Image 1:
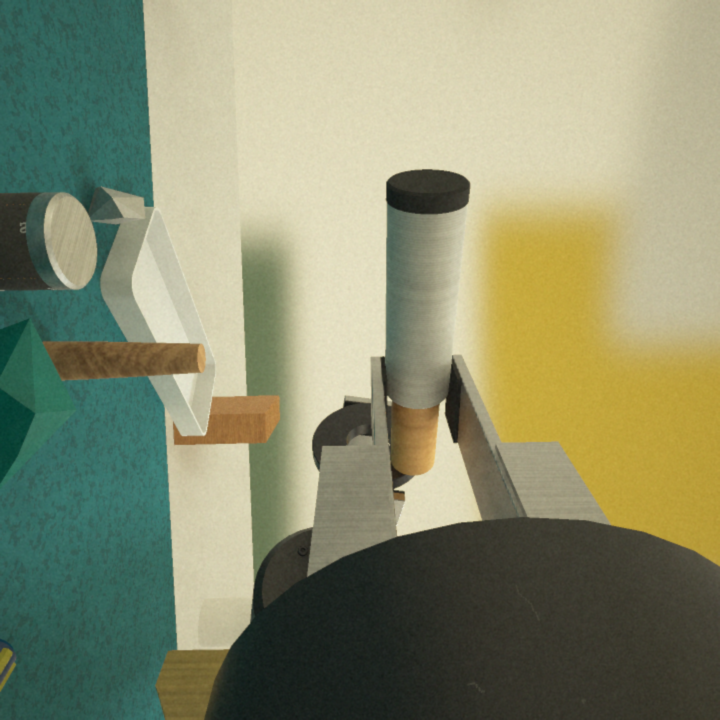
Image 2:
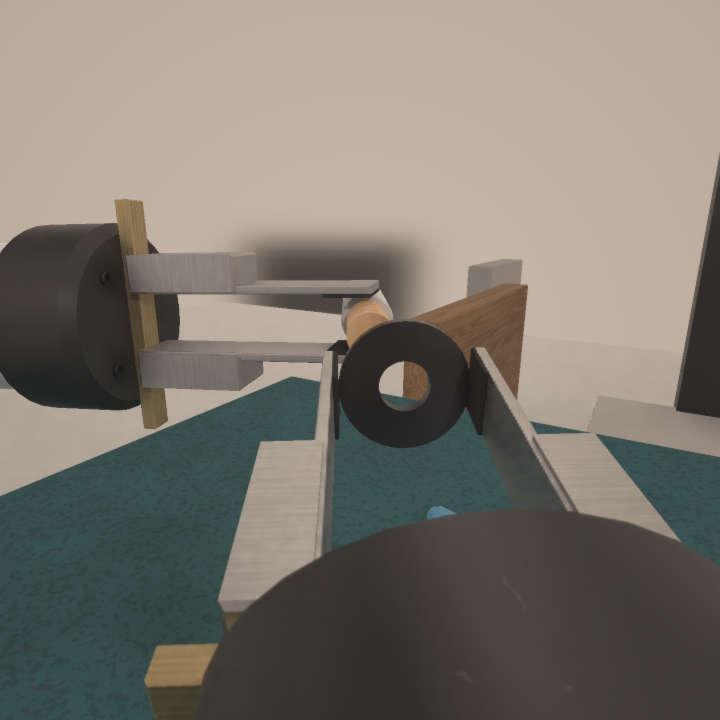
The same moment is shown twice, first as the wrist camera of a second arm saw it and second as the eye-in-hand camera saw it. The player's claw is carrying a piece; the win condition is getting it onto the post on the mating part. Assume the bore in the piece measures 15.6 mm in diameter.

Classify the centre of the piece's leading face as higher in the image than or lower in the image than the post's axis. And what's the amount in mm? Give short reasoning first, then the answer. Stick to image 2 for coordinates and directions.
Leading end at [403, 382], post at [370, 336]
Gap along the axis ≈ 0.5 mm
Pushed straight on, it lands at [402, 381]
Its miss has a component of 45.3 px toward the bottom of the picture
Scale that way ≈ 3.15 px/mm
Offset = 45.3 / 3.15 = 14.4 mm
Final answer: 14.4 mm lower
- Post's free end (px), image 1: [412, 458]
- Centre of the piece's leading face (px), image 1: [368, 439]
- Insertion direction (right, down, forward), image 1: [-0.02, -0.81, -0.59]
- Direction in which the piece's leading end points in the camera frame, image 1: [-0.02, -0.81, -0.59]
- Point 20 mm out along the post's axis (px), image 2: [373, 351]
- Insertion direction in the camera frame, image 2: [-0.02, -0.24, 0.97]
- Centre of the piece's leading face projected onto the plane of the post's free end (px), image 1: [368, 438]

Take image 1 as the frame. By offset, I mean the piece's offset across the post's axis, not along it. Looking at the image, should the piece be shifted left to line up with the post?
No

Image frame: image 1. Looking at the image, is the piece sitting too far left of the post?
Yes
